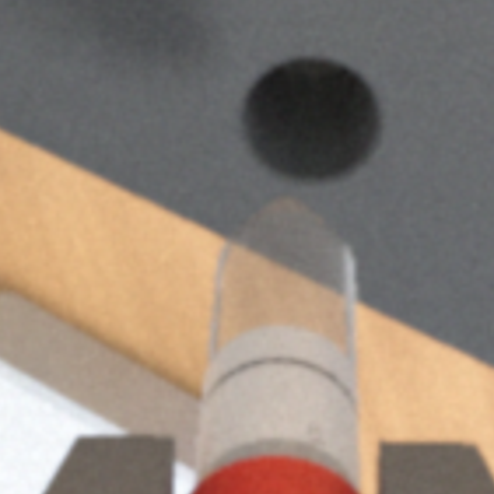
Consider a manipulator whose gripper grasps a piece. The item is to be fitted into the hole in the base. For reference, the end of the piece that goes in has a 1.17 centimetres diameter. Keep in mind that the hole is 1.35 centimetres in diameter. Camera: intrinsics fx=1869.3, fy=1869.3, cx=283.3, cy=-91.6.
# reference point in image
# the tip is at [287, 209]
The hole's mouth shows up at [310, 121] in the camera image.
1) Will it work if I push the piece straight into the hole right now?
Not yet. Move the piece 2.0 mm right. Then guide it straight in.
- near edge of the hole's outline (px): [311, 59]
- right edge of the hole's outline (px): [378, 122]
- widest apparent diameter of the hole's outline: 136 px
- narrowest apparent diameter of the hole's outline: 121 px
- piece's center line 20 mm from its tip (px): [282, 336]
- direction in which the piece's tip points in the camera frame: [0.02, -0.36, 0.93]
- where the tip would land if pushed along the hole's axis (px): [289, 120]
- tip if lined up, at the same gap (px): [310, 211]
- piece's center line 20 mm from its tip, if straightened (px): [284, 335]
